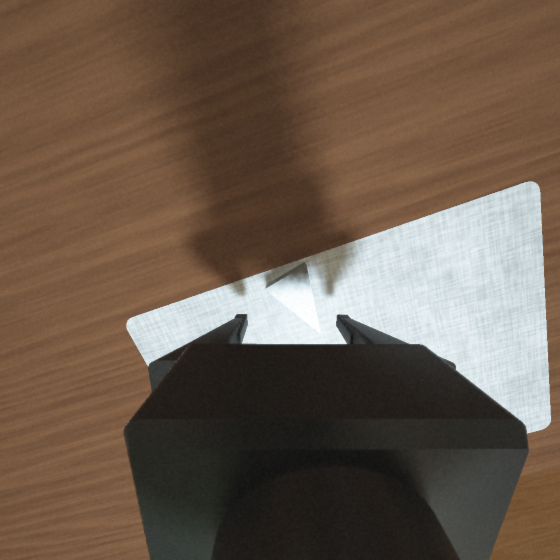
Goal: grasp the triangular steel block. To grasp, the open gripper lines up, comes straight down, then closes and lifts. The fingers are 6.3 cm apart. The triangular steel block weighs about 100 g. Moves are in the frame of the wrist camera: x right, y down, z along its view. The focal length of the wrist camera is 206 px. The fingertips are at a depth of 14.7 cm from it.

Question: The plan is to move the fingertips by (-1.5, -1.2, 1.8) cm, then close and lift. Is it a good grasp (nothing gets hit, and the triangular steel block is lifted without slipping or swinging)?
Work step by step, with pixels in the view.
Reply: Open fingertips: (232, 300) and (311, 301)
Their height above the table: 0.6 cm
Way in: a finger hits the triangular steel block at (313, 299).
Answer: No.

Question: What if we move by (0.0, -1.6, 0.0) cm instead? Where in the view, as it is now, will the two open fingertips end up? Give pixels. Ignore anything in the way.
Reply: (247, 297) and (336, 297)

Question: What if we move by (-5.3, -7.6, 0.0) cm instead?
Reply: (173, 213) and (261, 214)
